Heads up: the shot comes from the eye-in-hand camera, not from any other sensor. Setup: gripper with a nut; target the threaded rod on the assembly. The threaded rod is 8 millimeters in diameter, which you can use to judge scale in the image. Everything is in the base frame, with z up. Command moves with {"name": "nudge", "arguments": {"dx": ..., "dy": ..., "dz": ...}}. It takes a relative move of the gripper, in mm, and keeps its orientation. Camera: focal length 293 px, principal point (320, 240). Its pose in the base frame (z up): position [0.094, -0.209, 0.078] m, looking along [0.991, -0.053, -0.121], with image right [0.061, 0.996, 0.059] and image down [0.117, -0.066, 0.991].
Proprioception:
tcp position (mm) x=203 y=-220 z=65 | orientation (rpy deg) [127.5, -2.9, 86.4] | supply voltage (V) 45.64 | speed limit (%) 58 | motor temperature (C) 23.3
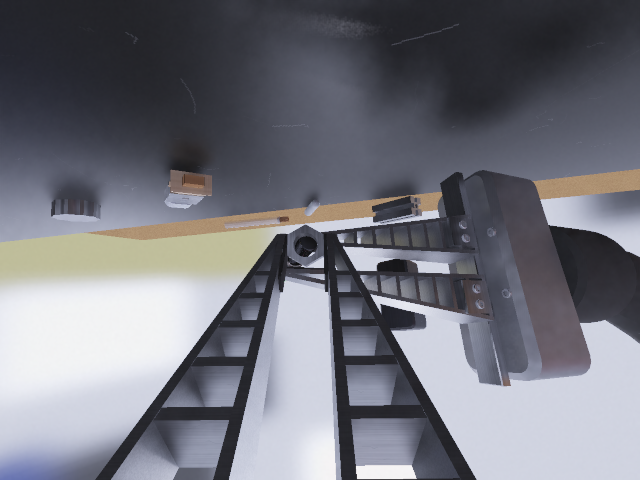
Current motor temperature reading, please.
23.3 C
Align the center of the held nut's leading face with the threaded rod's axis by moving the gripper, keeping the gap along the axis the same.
{"name": "nudge", "arguments": {"dx": 2, "dy": 2, "dz": -4}}
